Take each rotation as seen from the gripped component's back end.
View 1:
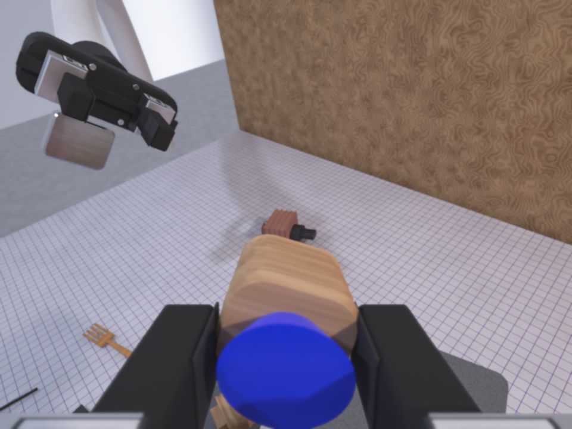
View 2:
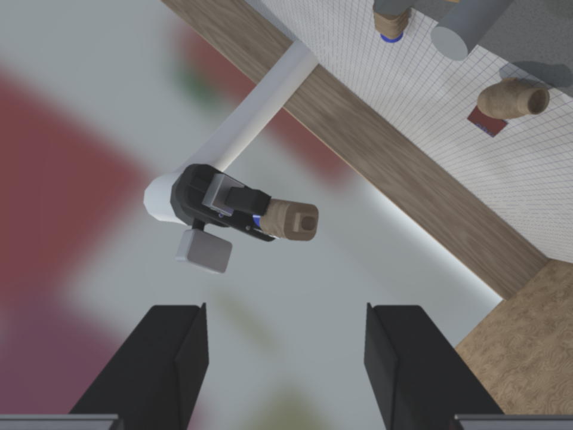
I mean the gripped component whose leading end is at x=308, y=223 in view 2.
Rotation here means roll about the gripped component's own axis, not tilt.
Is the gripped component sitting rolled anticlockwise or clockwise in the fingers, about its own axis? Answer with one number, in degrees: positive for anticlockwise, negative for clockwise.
-17
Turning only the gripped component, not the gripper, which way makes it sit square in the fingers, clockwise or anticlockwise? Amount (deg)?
Anticlockwise, 17 degrees
